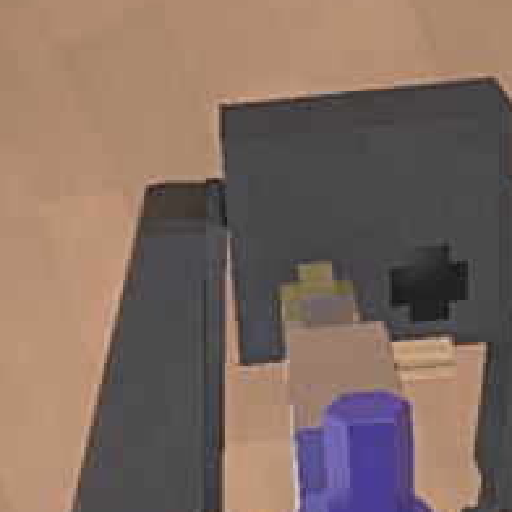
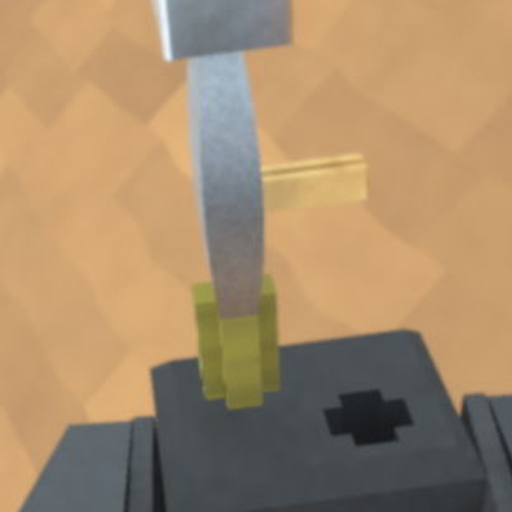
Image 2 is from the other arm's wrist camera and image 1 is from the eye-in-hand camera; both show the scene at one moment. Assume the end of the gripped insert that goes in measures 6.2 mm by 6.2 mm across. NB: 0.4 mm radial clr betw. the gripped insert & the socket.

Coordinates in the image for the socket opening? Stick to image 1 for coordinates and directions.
(428, 284)

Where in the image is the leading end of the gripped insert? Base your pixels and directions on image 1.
(315, 296)

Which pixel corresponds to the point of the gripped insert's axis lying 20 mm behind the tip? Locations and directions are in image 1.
(331, 382)

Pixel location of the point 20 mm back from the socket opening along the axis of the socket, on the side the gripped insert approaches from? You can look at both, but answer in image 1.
(458, 366)

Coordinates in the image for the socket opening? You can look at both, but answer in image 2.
(367, 417)

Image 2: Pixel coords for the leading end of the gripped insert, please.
(240, 385)

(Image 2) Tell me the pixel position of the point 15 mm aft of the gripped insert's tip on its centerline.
(228, 219)

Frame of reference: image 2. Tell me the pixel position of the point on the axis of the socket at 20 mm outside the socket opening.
(377, 197)

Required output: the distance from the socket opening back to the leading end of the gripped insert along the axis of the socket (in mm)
4.1

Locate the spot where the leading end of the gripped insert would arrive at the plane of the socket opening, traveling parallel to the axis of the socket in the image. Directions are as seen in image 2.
(242, 423)

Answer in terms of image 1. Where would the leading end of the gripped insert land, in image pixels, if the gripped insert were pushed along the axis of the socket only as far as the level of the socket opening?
(313, 280)
